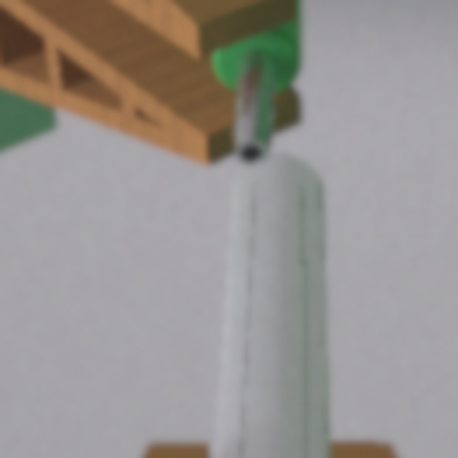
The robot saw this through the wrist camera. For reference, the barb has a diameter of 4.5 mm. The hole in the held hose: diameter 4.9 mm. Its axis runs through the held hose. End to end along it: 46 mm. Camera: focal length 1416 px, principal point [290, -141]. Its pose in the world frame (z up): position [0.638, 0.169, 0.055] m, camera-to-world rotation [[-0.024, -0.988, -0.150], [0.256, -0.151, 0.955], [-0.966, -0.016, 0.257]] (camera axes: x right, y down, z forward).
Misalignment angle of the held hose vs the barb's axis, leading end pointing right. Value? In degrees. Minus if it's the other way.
-0.3
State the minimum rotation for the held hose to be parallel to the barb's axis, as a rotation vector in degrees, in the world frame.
[-1, 1, -3]
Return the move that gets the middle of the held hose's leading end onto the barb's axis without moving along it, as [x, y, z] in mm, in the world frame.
[-5.4, 1.0, 3.6]
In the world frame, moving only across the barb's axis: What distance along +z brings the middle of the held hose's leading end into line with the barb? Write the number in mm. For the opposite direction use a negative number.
+4
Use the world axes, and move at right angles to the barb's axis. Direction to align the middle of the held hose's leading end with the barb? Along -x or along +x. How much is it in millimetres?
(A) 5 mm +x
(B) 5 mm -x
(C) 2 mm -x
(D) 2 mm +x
B
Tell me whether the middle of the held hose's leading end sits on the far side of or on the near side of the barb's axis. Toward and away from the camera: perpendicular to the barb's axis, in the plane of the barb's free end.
Near side
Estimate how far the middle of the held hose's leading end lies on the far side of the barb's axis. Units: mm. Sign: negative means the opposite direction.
-6
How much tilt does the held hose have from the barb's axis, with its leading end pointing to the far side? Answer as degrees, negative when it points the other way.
+3.6
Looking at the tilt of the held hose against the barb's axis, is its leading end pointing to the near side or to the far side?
Far side
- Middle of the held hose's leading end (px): [279, 191]
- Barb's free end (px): [251, 153]
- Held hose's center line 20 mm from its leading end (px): [275, 341]
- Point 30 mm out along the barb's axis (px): [238, 377]
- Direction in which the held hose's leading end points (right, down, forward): [0.01, -0.40, 0.92]
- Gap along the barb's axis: 13 mm
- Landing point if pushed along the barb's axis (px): [281, 108]
